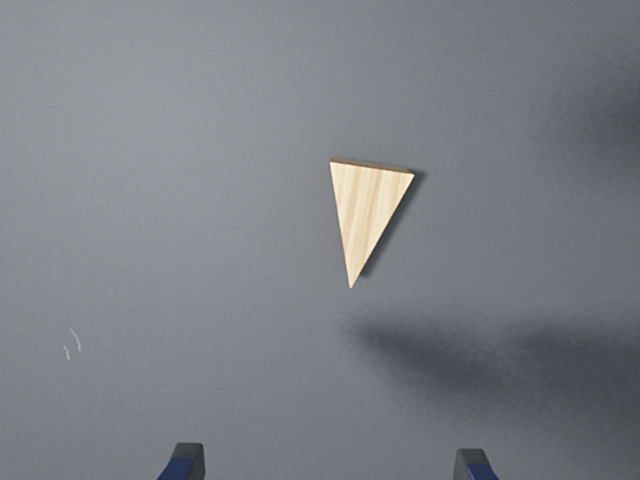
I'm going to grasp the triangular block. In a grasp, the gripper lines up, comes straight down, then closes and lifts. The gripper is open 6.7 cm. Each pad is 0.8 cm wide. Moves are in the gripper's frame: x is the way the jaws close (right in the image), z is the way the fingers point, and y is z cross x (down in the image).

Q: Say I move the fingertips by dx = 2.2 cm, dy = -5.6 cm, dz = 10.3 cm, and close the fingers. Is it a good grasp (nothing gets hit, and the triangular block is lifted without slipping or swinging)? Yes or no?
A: Yes
